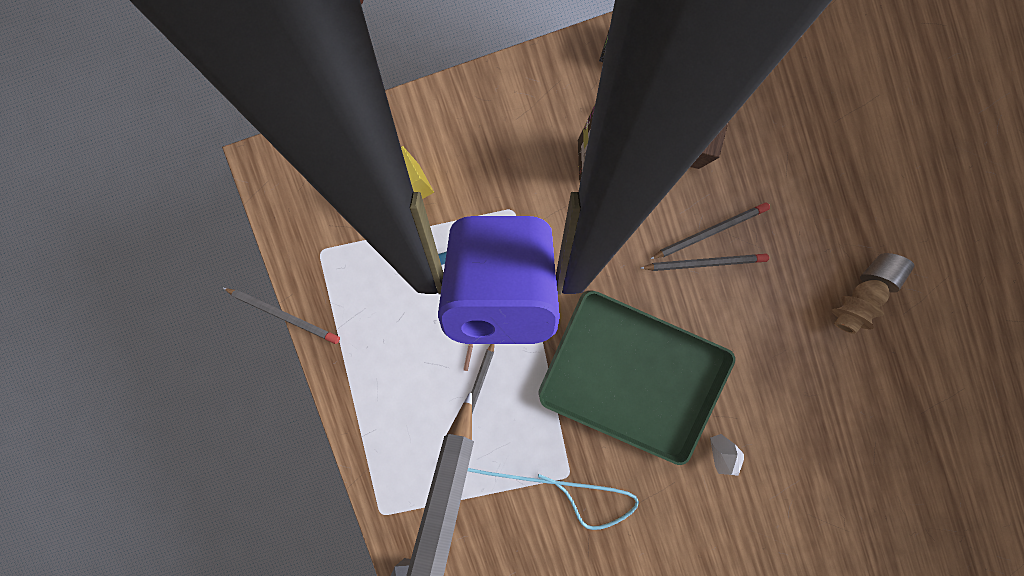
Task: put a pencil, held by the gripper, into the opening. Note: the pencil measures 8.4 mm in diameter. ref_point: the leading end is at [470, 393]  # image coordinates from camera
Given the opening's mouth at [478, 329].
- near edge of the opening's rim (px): [478, 320]
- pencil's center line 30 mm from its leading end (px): [440, 512]
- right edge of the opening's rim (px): [494, 330]
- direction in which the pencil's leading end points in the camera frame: [0.18, -0.81, 0.56]
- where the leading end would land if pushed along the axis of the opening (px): [474, 339]
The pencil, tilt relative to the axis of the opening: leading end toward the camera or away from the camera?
toward
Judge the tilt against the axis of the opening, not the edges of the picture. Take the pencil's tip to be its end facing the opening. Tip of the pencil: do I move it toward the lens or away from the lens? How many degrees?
Away from the lens, 4°
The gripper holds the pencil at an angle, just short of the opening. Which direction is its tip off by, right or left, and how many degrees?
Right, 10 degrees
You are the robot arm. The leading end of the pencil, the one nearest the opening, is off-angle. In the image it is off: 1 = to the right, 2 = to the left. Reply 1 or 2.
1
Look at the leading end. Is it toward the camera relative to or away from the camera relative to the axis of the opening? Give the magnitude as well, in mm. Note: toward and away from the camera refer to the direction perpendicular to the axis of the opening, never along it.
away, 7 mm
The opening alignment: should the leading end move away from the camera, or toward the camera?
toward
